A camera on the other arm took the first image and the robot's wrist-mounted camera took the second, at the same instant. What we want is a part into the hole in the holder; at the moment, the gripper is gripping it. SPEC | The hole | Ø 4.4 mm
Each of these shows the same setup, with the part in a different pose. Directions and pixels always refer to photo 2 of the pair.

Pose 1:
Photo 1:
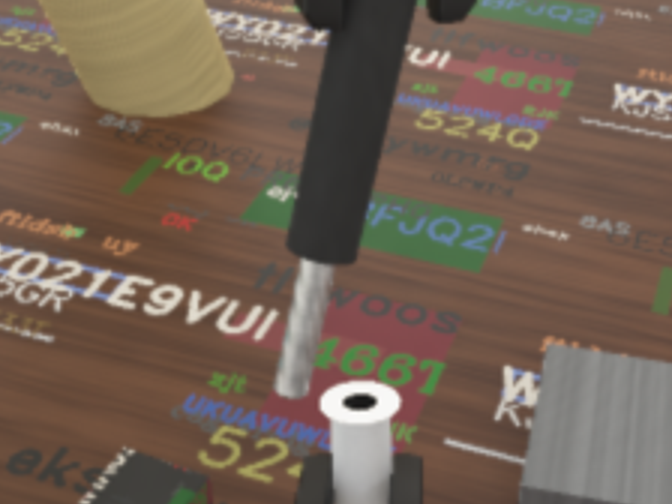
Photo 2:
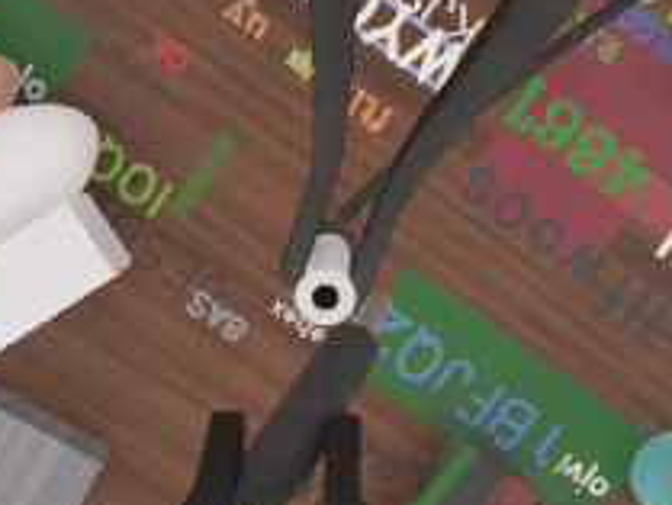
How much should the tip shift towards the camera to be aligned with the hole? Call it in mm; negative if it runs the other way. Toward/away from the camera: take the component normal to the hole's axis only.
-0.9
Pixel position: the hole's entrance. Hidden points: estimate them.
(325, 297)
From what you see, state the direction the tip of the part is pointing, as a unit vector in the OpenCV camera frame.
[0.26, -0.35, 0.90]
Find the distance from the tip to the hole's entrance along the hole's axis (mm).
3.2

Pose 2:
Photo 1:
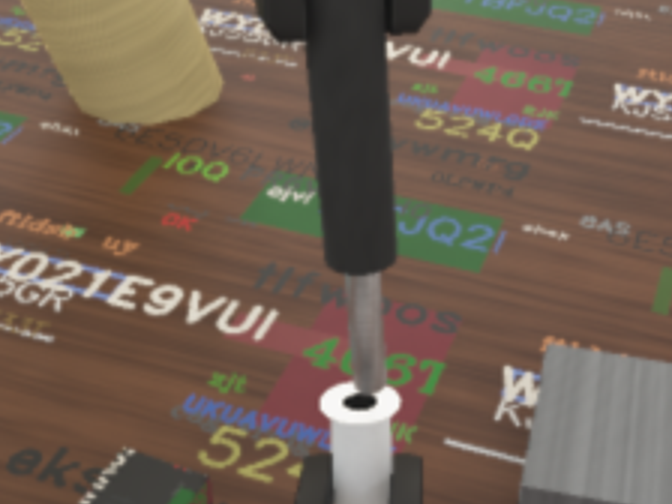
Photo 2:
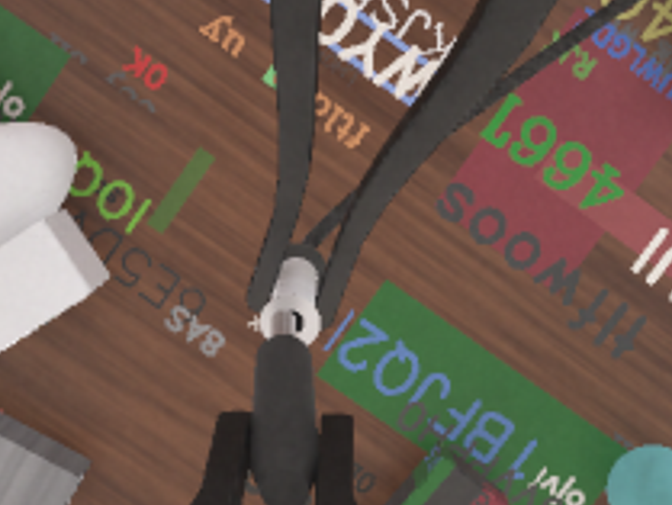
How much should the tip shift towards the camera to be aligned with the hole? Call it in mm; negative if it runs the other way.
-1.3
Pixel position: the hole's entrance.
(290, 322)
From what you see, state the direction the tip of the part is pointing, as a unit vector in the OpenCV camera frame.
[-0.05, -0.28, 0.96]
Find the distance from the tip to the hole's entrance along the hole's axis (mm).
2.6

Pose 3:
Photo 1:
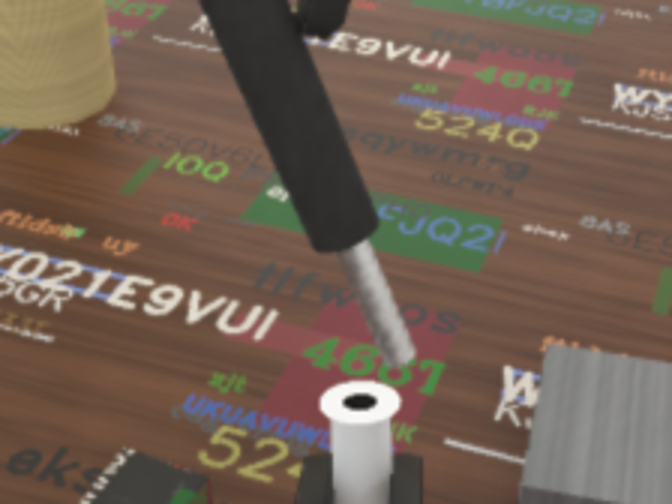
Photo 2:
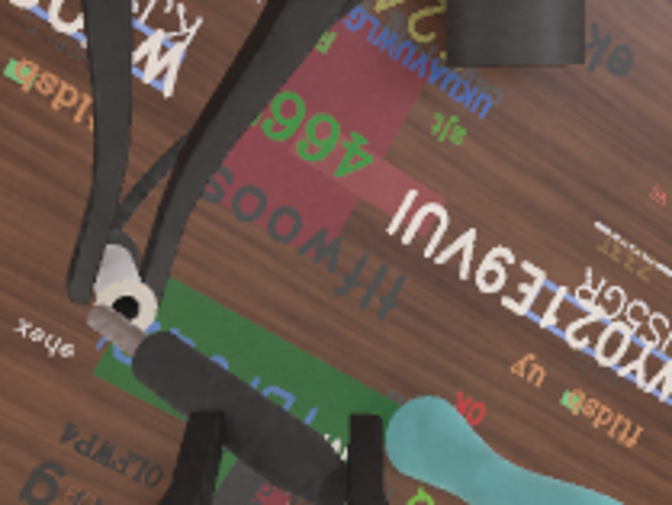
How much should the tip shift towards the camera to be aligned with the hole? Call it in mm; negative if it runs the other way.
-2.8
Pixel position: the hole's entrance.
(125, 308)
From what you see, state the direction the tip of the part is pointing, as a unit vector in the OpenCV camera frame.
[-0.60, -0.30, 0.74]
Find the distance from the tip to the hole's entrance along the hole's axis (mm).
6.0

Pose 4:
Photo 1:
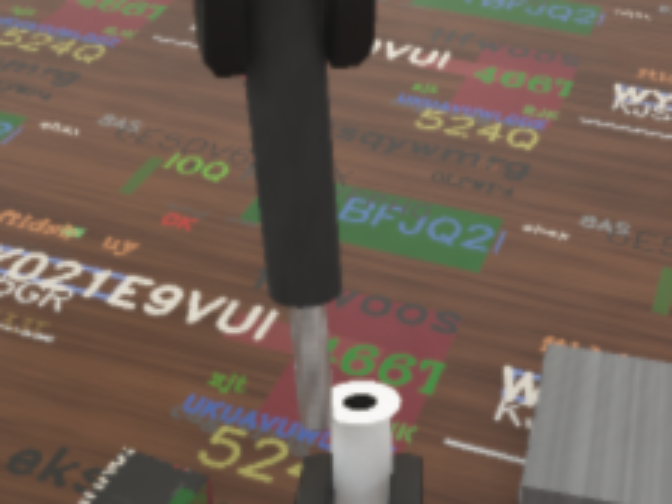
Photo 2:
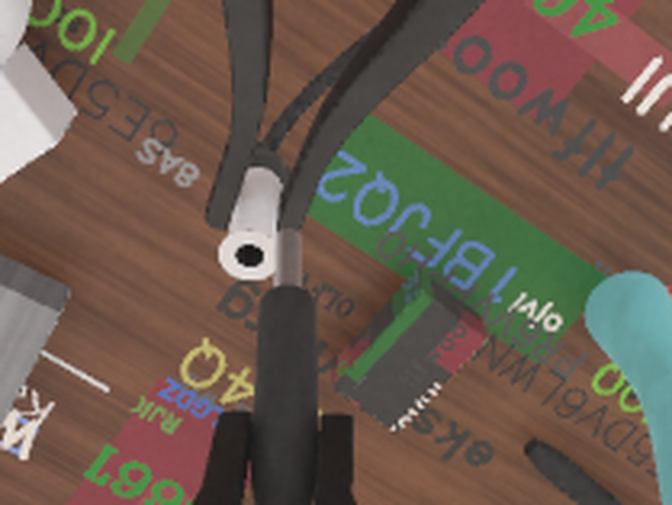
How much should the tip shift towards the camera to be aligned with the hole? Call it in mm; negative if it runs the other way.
-4.5
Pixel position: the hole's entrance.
(249, 255)
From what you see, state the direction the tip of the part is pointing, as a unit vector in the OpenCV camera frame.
[-0.03, -0.57, 0.82]
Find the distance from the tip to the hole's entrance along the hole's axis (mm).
0.3

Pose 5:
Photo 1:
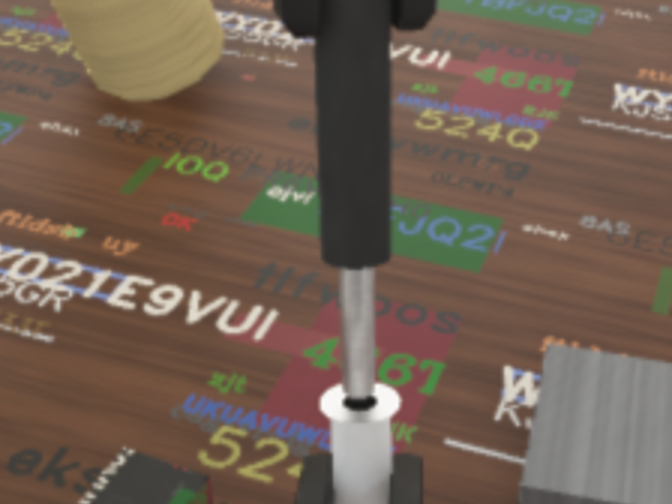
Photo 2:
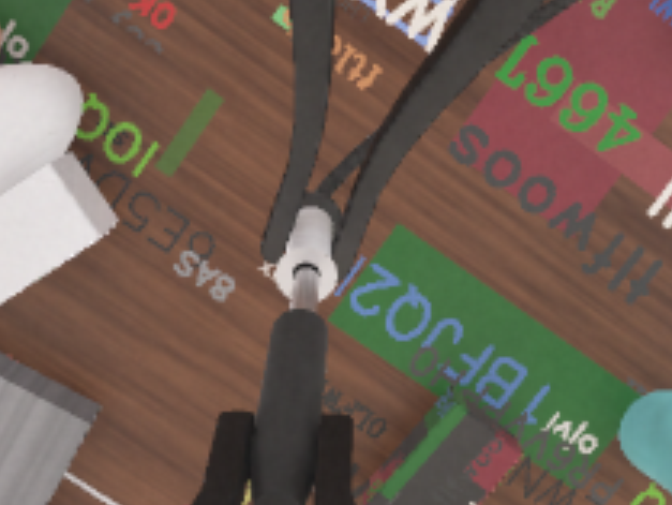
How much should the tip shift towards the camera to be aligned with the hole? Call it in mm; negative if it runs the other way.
0.0
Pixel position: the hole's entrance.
(306, 275)
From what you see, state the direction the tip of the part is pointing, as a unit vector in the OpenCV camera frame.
[0.02, -0.43, 0.90]
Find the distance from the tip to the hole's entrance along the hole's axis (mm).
1.2

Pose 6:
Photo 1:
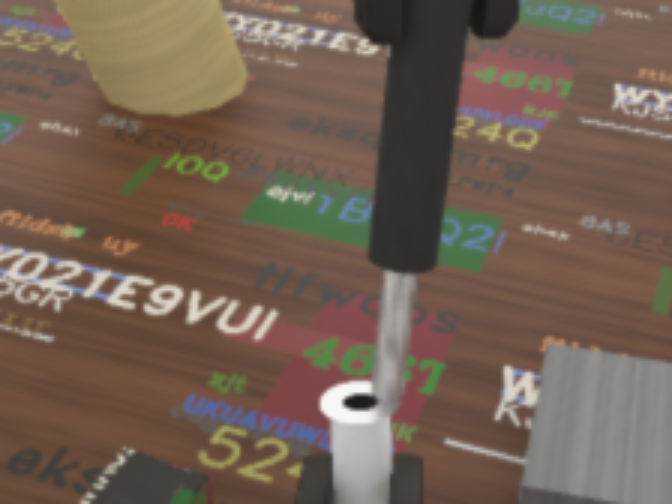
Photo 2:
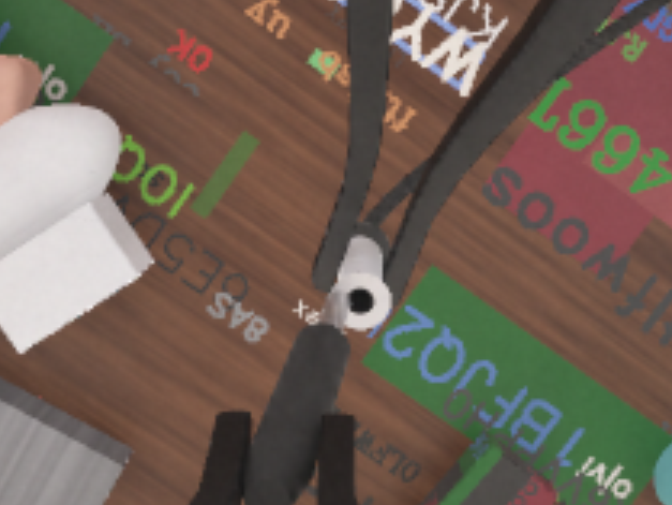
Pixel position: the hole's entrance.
(360, 301)
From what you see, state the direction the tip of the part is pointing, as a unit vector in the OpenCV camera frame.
[0.13, -0.35, 0.93]
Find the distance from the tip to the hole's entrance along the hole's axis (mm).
0.3
